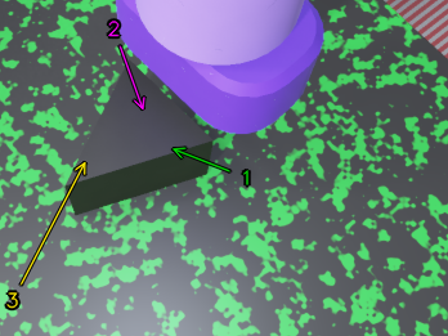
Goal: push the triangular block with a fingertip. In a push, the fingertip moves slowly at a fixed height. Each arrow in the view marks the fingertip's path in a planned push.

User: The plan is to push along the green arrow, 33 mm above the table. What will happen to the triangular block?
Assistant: It slides, and turns counterclockwise by about 25° (seen from above).
